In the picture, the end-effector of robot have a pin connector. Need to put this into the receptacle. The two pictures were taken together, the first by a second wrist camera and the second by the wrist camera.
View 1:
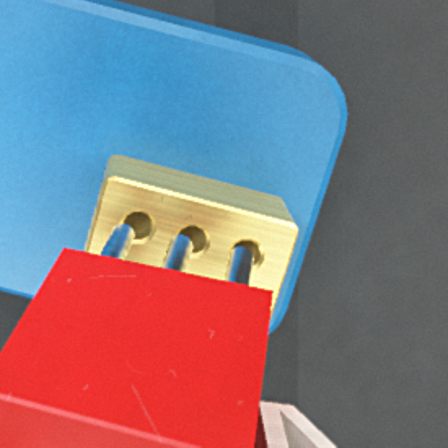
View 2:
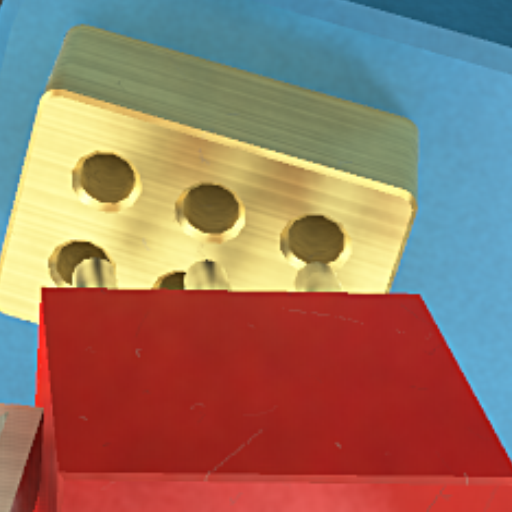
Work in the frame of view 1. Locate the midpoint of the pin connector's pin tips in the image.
[179, 269]

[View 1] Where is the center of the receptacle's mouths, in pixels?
[184, 266]

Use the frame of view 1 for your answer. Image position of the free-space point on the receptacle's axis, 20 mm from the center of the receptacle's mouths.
[193, 344]

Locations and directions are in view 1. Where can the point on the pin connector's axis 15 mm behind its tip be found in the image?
[154, 346]

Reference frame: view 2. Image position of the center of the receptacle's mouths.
[197, 256]

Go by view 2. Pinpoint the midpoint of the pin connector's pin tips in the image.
[202, 333]

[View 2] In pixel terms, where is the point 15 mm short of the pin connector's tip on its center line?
[231, 438]

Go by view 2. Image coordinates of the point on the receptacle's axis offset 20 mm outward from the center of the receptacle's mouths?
[161, 432]

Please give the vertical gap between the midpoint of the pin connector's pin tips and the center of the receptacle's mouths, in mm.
6

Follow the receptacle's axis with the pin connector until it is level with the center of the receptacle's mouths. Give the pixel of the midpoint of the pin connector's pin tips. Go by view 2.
[211, 284]

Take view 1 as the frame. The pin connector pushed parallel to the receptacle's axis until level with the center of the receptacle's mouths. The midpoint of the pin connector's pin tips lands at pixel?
[177, 250]

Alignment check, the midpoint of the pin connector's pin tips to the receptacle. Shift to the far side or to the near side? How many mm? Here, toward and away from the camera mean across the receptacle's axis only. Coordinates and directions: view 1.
2 mm to the far side

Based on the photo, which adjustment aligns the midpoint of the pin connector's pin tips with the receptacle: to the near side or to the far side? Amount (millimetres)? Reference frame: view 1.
2 mm to the far side

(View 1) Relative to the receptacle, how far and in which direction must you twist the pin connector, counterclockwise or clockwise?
Twist it 11° clockwise.

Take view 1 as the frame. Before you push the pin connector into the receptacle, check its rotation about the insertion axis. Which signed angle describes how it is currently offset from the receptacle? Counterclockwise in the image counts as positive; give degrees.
+11°

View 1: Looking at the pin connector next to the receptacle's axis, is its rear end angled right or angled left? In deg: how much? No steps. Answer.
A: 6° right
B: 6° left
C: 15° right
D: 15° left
D

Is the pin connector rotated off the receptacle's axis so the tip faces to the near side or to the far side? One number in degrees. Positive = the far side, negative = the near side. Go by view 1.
-9

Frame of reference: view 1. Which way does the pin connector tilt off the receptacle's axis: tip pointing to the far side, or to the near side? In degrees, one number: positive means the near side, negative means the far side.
9
